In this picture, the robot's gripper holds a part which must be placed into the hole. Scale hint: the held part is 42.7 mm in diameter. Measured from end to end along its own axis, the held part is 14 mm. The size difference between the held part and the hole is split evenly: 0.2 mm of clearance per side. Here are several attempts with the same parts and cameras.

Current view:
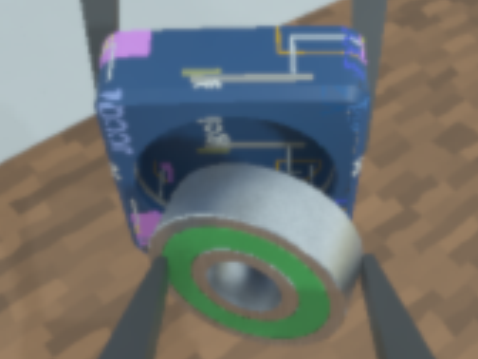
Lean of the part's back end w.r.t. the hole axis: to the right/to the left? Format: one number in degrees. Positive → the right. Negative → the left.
-19

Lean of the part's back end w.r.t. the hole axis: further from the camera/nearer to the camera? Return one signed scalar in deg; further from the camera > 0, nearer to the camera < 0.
-7

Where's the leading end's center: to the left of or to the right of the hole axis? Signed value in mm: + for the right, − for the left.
6.6

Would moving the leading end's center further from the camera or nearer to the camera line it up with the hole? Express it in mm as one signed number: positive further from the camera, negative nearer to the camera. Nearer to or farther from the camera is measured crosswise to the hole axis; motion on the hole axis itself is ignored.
-4.4

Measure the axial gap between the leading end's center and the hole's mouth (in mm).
10.7

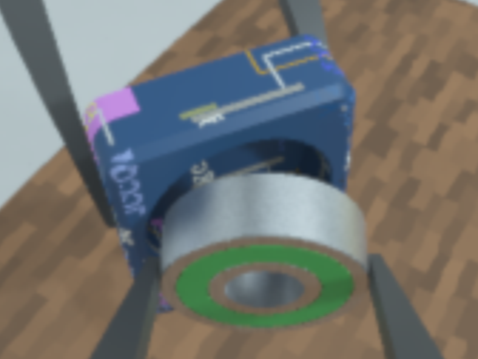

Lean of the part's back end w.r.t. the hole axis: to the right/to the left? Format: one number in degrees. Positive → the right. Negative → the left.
-22

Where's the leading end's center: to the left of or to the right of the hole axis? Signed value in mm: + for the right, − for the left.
2.4

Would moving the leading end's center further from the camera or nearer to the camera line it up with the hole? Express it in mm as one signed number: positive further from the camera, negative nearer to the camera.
1.5

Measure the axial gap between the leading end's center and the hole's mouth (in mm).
8.2

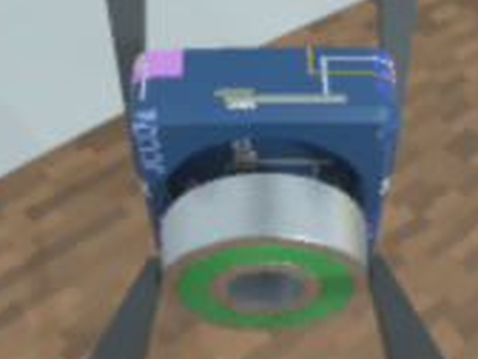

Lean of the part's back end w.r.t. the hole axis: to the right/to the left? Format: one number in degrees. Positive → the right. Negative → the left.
0

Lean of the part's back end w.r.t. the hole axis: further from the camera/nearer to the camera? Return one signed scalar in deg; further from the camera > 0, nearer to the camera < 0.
0

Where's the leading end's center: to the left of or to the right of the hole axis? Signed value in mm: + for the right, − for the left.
0.0

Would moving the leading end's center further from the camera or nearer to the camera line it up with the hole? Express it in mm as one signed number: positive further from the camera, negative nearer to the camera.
0.0

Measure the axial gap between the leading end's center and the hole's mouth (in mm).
8.0

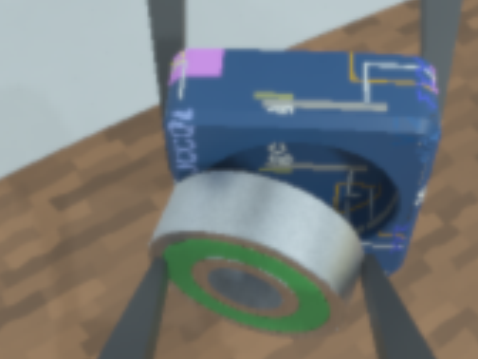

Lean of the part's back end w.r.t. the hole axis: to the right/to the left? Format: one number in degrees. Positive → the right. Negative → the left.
-16

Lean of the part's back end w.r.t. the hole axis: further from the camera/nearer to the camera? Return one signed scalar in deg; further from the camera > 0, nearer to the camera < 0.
1

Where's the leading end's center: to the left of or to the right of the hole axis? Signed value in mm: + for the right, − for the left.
-6.4

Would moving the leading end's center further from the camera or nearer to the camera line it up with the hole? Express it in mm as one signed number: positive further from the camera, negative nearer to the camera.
-1.0

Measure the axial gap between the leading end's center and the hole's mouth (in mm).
6.5

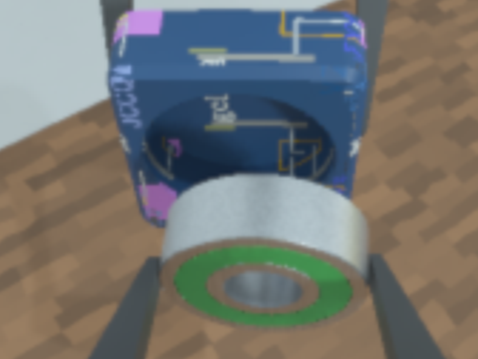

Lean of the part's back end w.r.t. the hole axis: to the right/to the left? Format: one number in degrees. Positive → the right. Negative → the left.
-2

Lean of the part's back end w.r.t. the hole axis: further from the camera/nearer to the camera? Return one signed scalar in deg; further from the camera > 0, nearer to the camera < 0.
1

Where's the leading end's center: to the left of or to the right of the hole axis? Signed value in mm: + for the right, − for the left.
7.2

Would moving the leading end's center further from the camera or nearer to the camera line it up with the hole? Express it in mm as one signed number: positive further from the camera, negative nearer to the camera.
0.5

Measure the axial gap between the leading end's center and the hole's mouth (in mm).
19.2

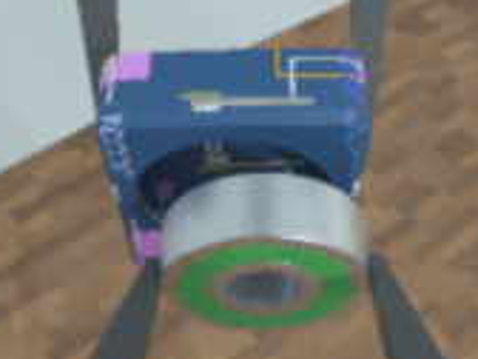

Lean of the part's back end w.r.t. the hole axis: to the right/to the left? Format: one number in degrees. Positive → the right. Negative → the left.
0

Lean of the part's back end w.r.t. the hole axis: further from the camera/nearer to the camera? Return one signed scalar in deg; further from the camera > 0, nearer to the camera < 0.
0

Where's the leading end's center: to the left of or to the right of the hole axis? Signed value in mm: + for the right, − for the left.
6.4

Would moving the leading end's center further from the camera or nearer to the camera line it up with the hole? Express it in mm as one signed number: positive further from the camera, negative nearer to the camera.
-0.3

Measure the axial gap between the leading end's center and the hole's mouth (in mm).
7.0

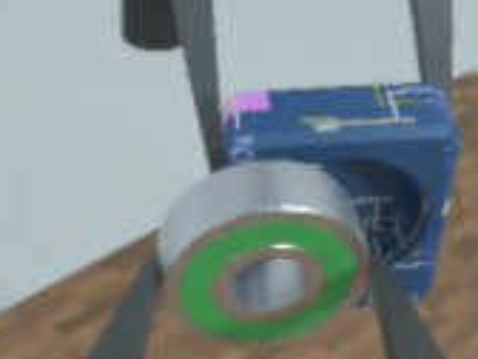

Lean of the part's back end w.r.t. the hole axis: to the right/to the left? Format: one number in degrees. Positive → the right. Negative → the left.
4

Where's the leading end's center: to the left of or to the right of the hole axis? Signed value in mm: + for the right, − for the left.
-18.5

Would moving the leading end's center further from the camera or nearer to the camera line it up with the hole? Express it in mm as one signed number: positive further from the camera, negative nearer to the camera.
15.9

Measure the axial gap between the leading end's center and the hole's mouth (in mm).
13.7
